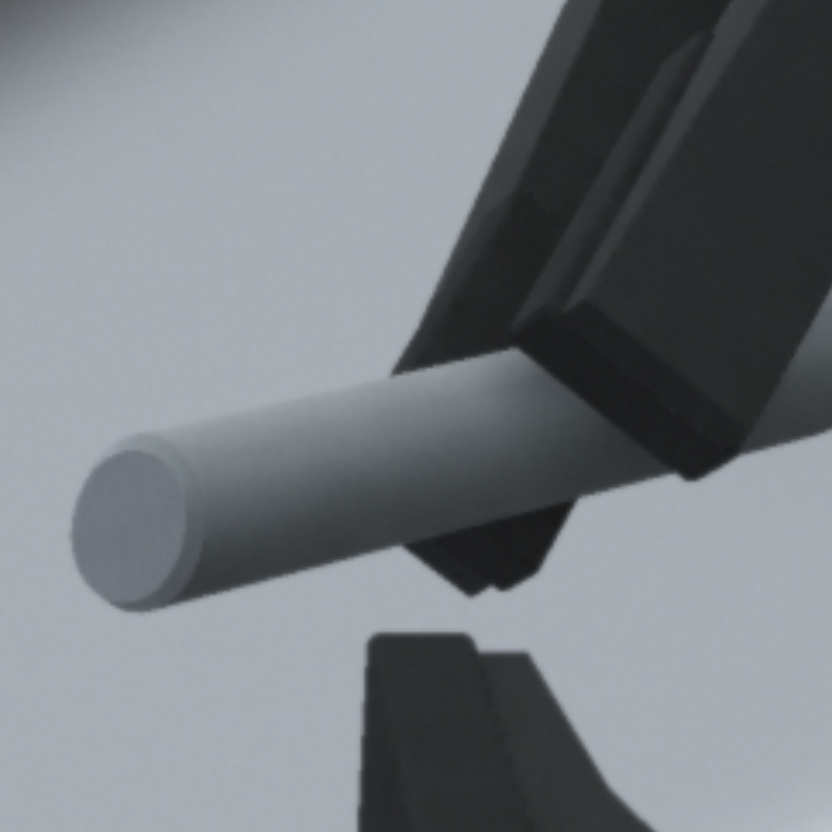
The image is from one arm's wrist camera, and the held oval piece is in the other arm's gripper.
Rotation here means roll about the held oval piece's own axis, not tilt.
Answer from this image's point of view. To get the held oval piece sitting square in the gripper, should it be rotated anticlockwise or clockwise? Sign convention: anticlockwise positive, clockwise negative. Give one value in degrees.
3
